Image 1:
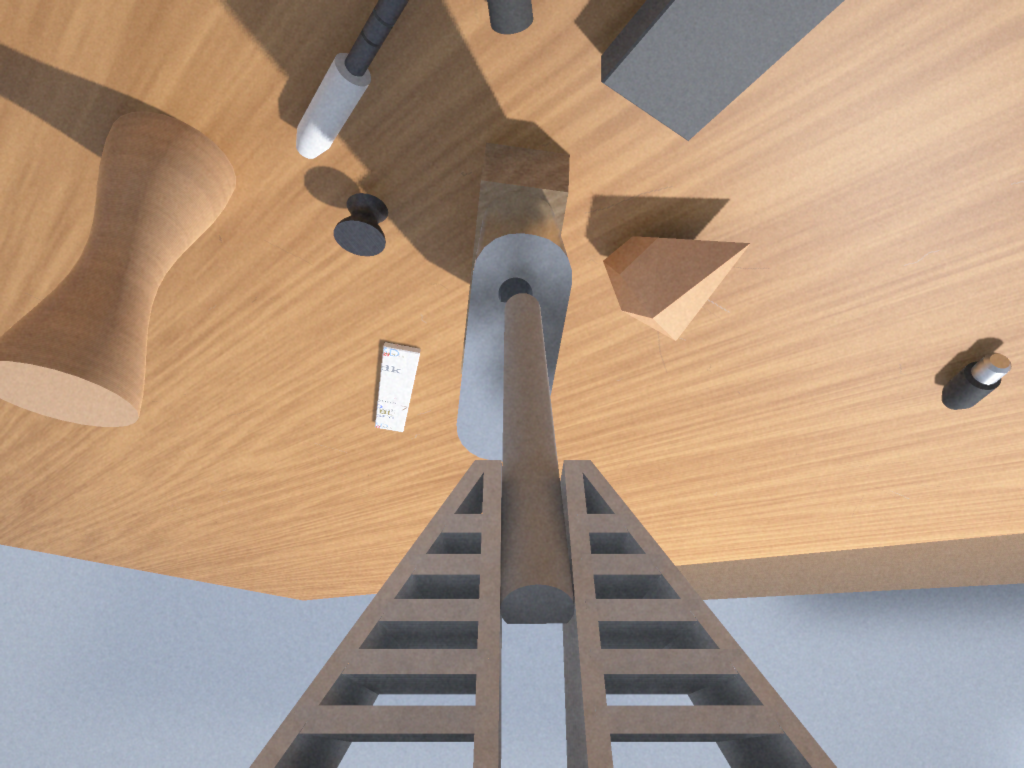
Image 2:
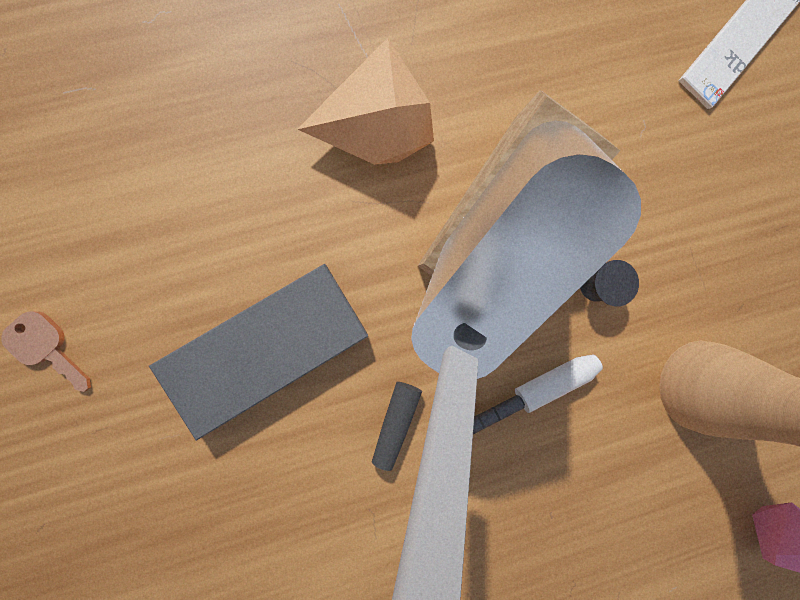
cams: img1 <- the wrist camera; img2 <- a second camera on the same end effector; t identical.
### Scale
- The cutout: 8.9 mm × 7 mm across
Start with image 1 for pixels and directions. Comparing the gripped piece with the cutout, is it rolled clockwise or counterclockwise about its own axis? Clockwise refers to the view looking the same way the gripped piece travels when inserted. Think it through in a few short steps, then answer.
Across its tip, its midline runs from (504, 310) to (540, 310)
Matched to the cutout, that would run from (504, 307) to (540, 312)
So it's rolled about 8° counterclockwise
So: counterclockwise

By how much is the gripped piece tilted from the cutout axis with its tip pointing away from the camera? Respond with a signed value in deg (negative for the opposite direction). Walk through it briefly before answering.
Tip at (522, 310)
50 mm back along its center line: (528, 431)
If it were straight, that would be at (528, 418)
The difference has a component of 13.7 px away from the camera
At about 5.12 px/mm, that's 13.7 / 5.12 = 2.7 mm
Its tail end leans asin(2.7 / 50) = 3° that way, so its tip points toward the camera
So: -3
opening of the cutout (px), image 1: (515, 294)
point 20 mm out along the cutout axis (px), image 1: (516, 323)
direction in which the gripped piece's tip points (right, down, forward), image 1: [0.00, -0.51, 0.86]
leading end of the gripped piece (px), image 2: (460, 359)
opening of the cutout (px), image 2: (470, 336)
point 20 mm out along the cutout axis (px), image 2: (462, 386)
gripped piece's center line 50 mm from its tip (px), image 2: (431, 564)
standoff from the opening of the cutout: 11.3 mm
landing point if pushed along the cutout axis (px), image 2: (464, 333)
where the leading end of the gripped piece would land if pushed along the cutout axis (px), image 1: (521, 294)

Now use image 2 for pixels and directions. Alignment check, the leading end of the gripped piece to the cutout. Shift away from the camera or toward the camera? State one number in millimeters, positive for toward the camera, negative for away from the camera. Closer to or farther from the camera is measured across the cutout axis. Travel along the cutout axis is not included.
-0.6
